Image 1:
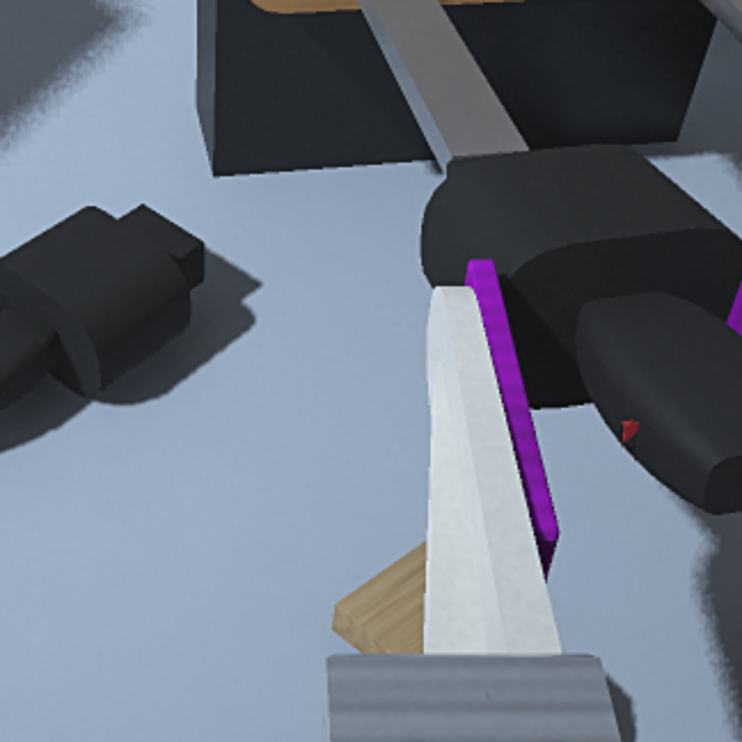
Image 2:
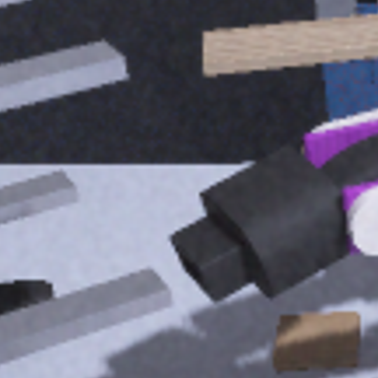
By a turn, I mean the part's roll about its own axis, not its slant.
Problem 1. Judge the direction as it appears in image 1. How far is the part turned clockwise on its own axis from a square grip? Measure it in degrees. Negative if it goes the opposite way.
-2
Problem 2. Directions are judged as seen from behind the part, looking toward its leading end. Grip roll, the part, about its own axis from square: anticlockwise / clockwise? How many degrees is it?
2 degrees anticlockwise
